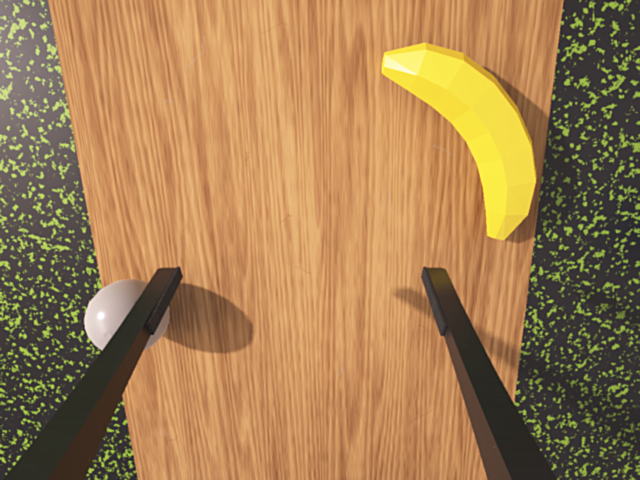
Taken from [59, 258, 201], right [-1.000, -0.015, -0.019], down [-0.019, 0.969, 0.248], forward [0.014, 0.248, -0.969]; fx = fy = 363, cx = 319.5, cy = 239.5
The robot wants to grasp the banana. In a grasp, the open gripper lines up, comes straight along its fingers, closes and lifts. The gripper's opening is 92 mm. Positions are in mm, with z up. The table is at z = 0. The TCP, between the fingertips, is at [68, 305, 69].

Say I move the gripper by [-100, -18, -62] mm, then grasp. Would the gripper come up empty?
No

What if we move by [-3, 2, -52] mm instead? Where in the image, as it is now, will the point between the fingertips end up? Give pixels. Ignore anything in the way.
[314, 242]

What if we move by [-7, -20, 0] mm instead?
[319, 221]

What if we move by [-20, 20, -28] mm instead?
[348, 293]
